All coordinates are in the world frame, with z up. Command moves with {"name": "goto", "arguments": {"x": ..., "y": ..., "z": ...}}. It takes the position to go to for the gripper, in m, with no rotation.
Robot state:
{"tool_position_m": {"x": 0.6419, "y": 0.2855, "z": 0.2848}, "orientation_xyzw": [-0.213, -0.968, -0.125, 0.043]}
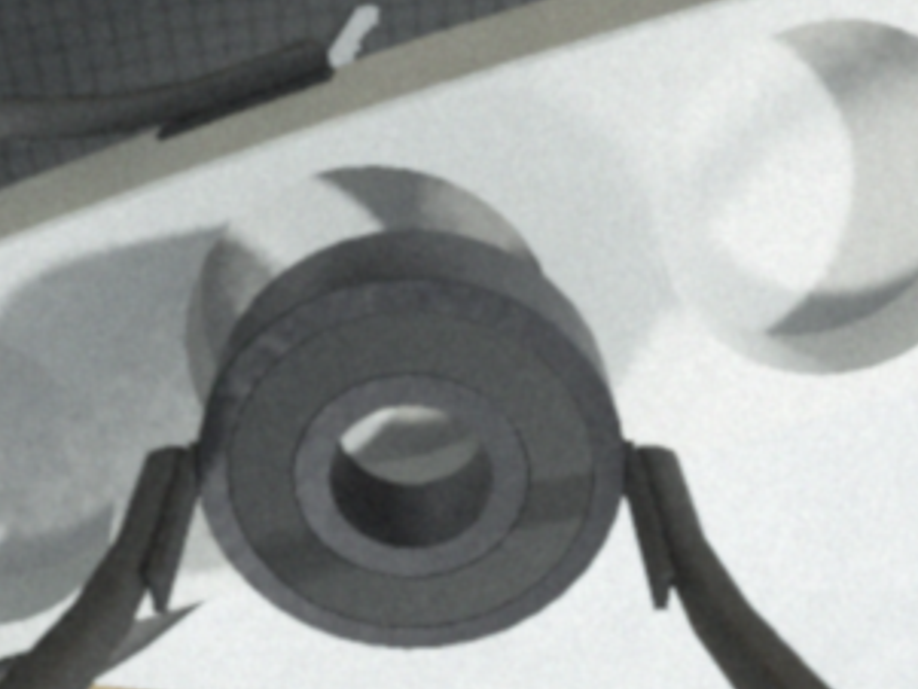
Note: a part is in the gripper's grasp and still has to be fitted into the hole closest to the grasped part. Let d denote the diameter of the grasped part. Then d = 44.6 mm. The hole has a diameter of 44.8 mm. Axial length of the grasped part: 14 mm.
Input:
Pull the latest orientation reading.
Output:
[-0.213, -0.968, -0.125, 0.043]
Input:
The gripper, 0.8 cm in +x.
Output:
{"name": "goto", "arguments": {"x": 0.6499, "y": 0.2855, "z": 0.2848}}
